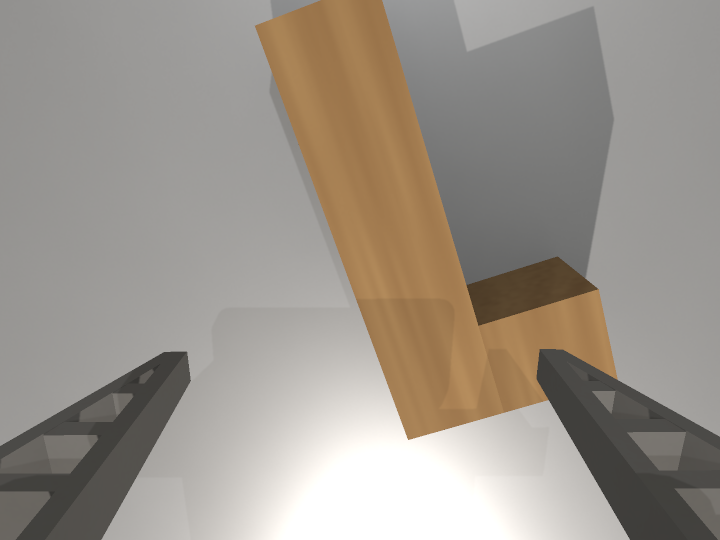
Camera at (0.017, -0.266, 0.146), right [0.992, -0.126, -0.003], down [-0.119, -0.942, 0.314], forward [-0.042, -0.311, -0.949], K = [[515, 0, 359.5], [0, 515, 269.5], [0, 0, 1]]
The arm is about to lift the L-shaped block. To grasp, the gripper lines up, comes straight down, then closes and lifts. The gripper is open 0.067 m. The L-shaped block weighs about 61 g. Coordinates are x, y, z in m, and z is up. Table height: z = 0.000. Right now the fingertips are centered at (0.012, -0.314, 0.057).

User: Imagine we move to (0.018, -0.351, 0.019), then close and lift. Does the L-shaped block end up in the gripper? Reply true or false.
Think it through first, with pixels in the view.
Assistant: Open fingertips: (284, 410) and (519, 409)
Their height above the table: 0.019 m
Way in: clear.
The fingers overlap it by 0.009 m from their tips.
They only catch its edge, so the first finger pushes it aside.
Answer: false
